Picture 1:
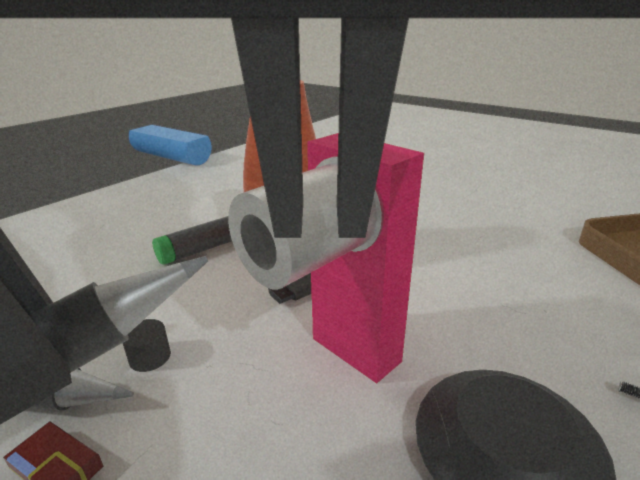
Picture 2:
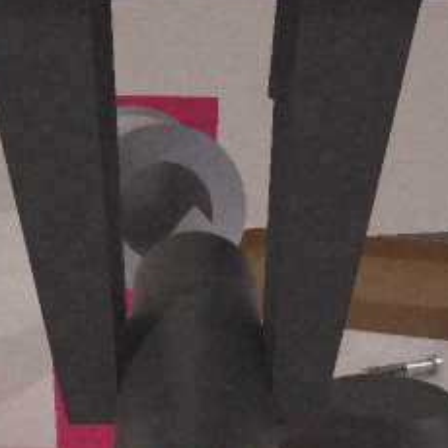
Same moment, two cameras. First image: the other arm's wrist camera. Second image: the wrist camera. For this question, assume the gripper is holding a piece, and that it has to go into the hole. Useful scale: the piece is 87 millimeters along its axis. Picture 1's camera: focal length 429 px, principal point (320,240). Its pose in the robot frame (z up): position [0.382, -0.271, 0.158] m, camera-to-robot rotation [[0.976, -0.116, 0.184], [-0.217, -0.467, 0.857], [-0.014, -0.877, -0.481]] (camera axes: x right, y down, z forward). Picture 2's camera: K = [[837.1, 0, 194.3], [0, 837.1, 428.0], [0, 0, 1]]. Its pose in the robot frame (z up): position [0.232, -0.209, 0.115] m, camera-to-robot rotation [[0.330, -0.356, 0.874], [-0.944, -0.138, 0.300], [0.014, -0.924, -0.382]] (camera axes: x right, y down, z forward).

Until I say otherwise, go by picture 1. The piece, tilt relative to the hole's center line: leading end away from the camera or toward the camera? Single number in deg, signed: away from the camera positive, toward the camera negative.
-18
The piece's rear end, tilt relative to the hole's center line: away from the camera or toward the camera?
Away
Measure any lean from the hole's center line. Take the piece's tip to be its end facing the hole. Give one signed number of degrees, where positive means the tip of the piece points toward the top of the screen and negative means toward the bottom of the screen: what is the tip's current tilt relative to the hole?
6
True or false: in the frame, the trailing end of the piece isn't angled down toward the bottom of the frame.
False
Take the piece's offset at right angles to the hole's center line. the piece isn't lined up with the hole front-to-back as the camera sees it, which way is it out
forward, toward the camera
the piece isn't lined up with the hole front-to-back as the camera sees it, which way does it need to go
back, away from the camera
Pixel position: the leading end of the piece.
(206,258)
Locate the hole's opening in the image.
(257,242)
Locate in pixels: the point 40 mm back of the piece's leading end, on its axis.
(67,334)
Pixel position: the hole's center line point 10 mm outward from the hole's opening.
(231,253)
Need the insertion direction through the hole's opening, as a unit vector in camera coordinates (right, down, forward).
[0.72, -0.34, 0.61]
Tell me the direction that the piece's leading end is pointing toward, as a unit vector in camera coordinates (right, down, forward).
[0.82, -0.48, 0.32]
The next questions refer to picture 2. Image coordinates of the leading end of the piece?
(194,211)
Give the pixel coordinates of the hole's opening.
(165,213)
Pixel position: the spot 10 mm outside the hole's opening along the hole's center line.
(175,220)
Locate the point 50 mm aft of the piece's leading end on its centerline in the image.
(194,369)
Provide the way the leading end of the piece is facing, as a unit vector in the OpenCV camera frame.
[0.00, -0.60, 0.80]
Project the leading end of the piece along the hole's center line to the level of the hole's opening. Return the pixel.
(173,197)
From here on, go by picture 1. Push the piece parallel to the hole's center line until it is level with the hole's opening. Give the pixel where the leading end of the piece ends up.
(260,236)
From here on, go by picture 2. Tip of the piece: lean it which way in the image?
Left
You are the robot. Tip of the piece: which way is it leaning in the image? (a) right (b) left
a
